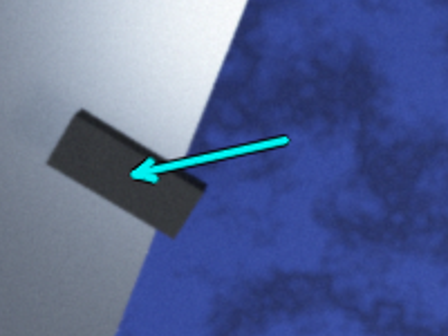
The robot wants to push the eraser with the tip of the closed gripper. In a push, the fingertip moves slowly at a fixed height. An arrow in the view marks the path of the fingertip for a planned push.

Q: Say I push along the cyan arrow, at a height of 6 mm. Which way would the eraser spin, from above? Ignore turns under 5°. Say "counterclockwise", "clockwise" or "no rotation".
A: clockwise
